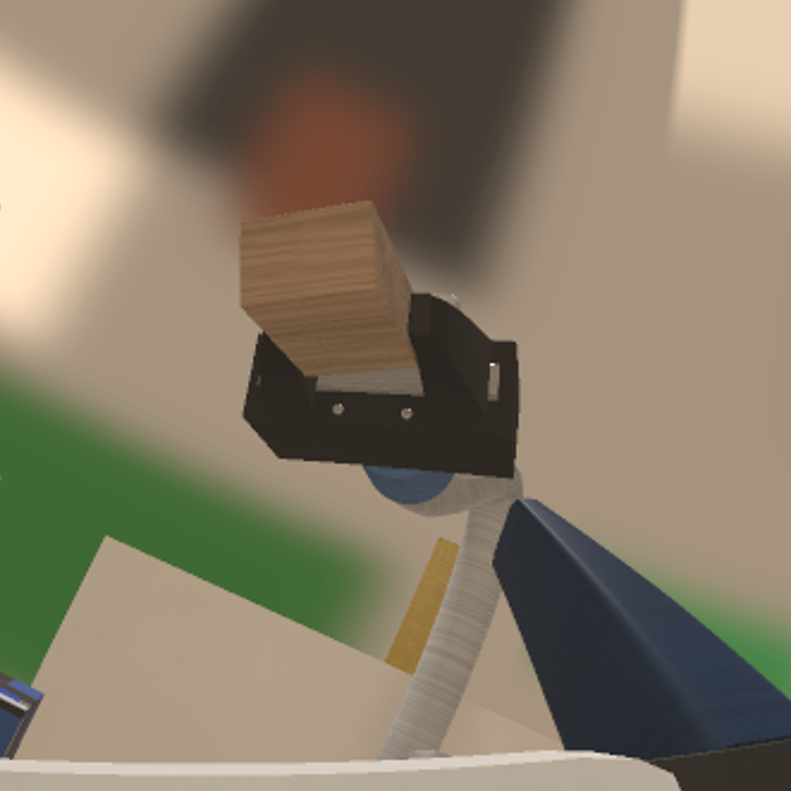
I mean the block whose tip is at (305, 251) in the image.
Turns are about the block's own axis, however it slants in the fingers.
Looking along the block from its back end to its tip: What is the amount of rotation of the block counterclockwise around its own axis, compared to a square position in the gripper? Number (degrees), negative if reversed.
-7
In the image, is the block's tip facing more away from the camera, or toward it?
toward
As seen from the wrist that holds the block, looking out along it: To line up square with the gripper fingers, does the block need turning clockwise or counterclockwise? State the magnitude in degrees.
7° counterclockwise
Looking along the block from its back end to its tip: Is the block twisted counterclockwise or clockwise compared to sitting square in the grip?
clockwise
